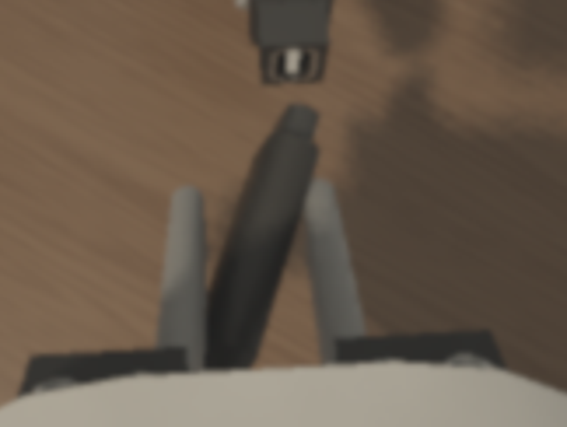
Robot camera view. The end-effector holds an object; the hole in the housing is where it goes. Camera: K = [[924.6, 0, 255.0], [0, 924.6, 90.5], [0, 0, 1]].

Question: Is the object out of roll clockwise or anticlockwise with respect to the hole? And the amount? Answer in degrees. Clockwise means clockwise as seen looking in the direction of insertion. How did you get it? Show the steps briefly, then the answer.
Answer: Across its tip, its midline runs from [281, 113] to [312, 125]
Matched to the hole, that would run from [280, 115] to [313, 124]
So it's rolled about 13° clockwise
Answer: Clockwise, 13°

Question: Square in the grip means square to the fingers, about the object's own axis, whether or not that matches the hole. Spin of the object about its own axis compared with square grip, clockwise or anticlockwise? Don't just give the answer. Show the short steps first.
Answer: Across its tip, its midline runs from [281, 113] to [312, 125]
Square in the fingers, that would run from [280, 115] to [313, 124]
So it's rolled about 14° clockwise
Answer: Clockwise

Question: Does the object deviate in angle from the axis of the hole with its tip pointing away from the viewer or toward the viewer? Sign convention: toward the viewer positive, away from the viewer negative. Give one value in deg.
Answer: -10

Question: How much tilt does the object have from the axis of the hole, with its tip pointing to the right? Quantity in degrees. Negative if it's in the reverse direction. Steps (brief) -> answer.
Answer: Tip at [296, 119]
30 mm back along its center line: [240, 293]
If it were straight, that would be at [310, 307]
The difference has a component of 67.4 px to the left
At about 6.63 px/mm, that's 67.4 / 6.63 = 10.2 mm
Its back end leans asin(10.2 / 30) = 20° that way, so its tip points to the right
Answer: 20
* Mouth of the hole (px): [293, 65]
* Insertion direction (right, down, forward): [-0.05, -0.94, 0.32]
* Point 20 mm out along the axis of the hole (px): [301, 185]
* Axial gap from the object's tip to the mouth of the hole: 8.4 mm
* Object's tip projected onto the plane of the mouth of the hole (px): [293, 71]
